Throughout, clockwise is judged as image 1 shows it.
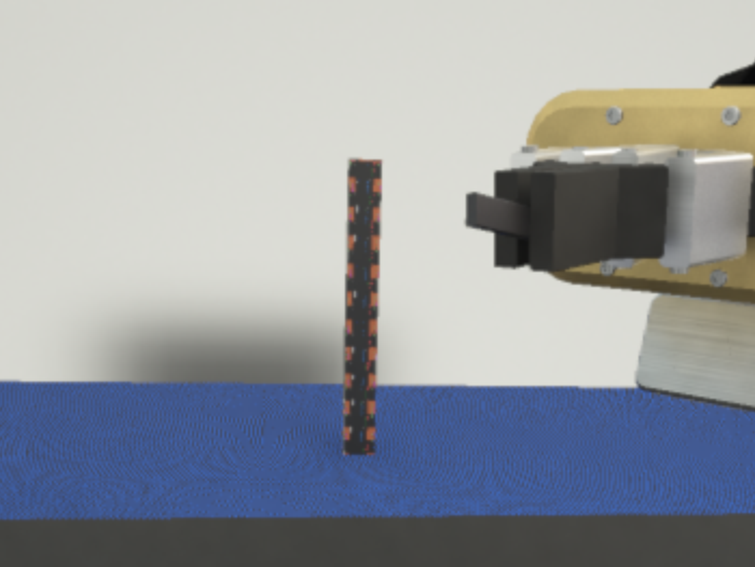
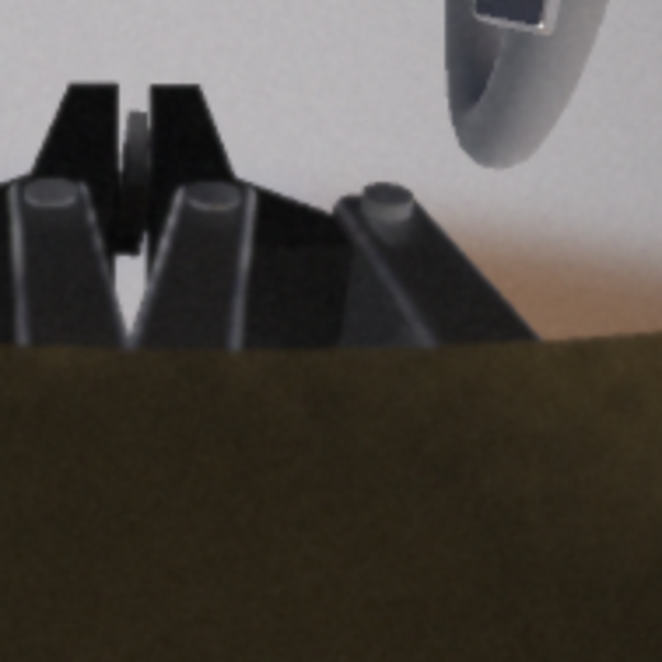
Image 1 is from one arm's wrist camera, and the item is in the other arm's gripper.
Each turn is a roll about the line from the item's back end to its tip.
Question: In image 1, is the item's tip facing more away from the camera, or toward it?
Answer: Toward

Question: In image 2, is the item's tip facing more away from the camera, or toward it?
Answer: Away
